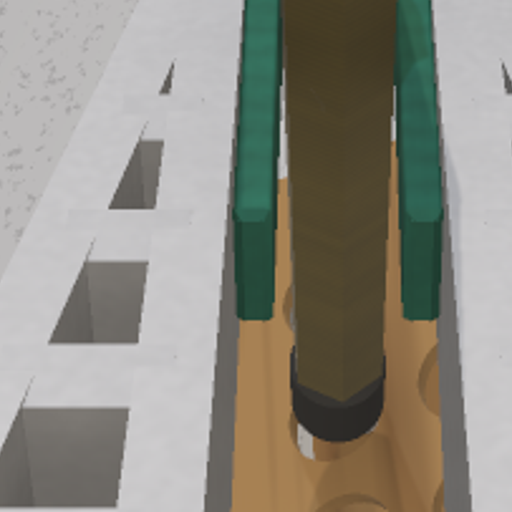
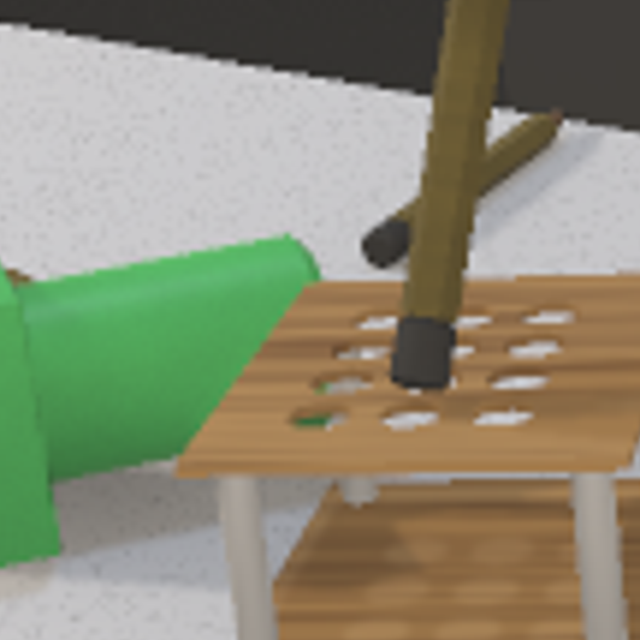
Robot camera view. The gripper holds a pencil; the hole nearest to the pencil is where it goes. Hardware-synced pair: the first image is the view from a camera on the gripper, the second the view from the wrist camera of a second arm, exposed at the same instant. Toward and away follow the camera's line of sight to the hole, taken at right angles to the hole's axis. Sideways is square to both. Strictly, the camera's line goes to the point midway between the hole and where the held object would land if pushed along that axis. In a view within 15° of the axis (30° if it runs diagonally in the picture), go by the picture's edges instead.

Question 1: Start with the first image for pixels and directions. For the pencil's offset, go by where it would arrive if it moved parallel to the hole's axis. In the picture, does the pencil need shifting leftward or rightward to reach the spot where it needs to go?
It needs shifting leftward.

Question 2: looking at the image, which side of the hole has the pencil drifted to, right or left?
right

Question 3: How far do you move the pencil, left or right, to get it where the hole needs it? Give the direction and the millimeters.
0.7 mm left

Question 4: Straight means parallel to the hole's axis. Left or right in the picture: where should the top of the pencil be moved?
Left

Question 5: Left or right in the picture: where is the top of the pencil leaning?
Right

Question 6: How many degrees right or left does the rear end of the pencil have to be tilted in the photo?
15° left.

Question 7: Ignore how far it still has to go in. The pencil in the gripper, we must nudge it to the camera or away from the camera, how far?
Away from the camera, 1.4 mm.

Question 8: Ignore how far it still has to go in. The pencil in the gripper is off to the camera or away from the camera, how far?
To the camera, 1.4 mm.

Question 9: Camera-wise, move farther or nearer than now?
Farther

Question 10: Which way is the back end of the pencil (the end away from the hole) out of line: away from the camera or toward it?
Toward it
